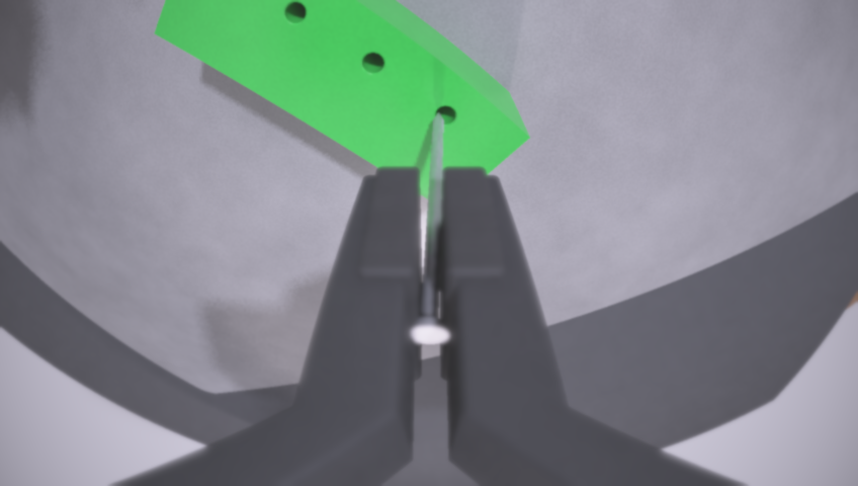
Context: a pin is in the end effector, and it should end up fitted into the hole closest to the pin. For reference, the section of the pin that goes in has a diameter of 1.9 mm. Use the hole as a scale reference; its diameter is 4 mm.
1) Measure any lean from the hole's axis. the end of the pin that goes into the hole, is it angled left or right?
right
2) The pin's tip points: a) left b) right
b
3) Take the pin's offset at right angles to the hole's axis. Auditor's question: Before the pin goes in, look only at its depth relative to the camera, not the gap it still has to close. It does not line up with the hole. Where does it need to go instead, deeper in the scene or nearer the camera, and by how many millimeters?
Deeper in the scene, 0.7 mm
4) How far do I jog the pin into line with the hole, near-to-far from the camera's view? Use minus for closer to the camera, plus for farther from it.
+0.7 mm
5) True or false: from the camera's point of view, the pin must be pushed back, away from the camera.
True
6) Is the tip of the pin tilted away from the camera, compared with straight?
No
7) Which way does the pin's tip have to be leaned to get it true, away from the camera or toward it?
Away
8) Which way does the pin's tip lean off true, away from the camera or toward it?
Toward
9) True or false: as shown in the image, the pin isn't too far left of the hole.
False
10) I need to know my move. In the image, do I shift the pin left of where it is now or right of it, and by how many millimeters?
Right of it, 1.3 mm
